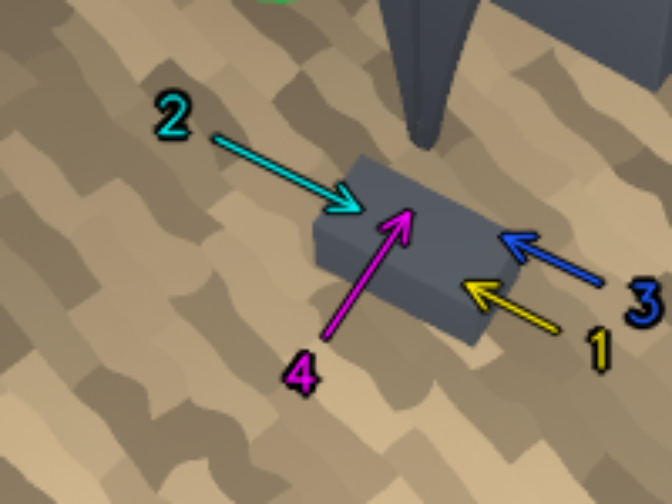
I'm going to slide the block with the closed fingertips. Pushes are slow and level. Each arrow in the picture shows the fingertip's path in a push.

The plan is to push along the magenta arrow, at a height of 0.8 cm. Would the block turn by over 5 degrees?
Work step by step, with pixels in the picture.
The push goes from [325, 336] to [408, 213].
In the picture, it goes mostly up.
The center of mass is at [417, 250]. Projected to the push's height, it's at [417, 257].
The push's line passes left of the center of mass.
Pushing up, left of the center of mass, turns it clockwise.
Answer: Yes
